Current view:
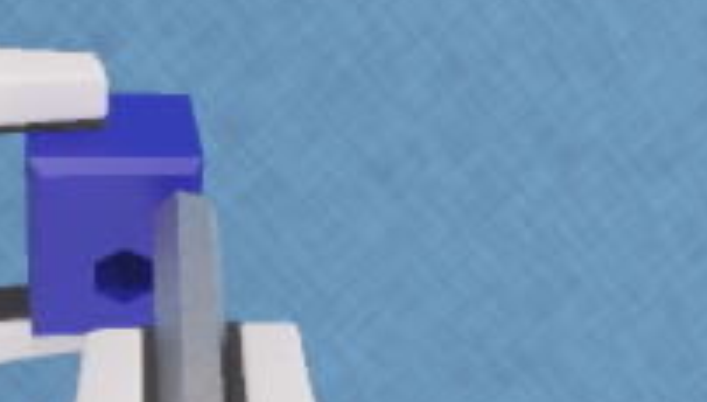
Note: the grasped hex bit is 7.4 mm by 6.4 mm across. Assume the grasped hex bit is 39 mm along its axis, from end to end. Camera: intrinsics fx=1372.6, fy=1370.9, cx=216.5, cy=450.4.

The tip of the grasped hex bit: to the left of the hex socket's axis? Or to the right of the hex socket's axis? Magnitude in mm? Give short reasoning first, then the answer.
Tip at (186, 216), hex socket at (124, 277)
Gap along the axis ≈ 3.4 mm
Pushed straight in, it lands at (182, 199)
Its miss has a component of 70.1 px to the right
Scale that way ≈ 8.61 px/mm
Offset = 70.1 / 8.61 = 8.1 mm
=> 8.1 mm right
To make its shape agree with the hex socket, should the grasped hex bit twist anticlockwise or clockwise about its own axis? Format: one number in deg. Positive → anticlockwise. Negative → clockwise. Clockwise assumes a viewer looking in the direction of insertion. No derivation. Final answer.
-19
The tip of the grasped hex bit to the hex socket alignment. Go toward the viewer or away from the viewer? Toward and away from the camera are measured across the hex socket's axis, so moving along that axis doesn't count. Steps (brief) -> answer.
Tip at (186, 216), hex socket at (124, 277)
Gap along the axis ≈ 3.4 mm
Pushed straight in, it lands at (182, 199)
Its miss has a component of 67.0 px toward the viewer
Scale that way ≈ 7.16 px/mm
Offset = 67.0 / 7.16 = 9.4 mm
=> Away
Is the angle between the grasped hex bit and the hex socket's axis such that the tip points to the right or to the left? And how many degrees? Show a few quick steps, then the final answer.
Tip at (186, 216)
30 mm back along its center line: (193, 388)
If it were straight, that would be at (221, 389)
The difference has a component of 28.1 px to the left
At about 10.4 px/mm, that's 28.1 / 10.4 = 2.7 mm
Its back end leans asin(2.7 / 30) = 5° that way, so its tip points to the right
=> 5 degrees right
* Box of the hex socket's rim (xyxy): [94, 249, 155, 303]
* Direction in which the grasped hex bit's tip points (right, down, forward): [-0.04, -0.68, 0.73]
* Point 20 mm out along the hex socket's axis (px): (139, 386)
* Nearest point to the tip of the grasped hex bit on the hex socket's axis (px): (127, 294)
